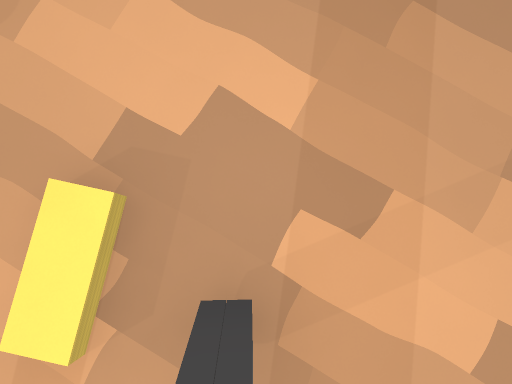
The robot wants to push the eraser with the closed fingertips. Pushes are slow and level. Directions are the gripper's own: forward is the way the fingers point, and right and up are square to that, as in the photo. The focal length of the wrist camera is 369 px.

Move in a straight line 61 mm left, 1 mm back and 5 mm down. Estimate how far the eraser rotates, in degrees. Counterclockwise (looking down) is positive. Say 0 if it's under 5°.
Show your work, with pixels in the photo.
The push goes from [227, 325] to [56, 343].
In the photo, it goes mostly left.
The center of mass is at [67, 267].
The push's line passes below the center of mass.
Pushing left, below the center of mass, turns it clockwise.
Answer: -31
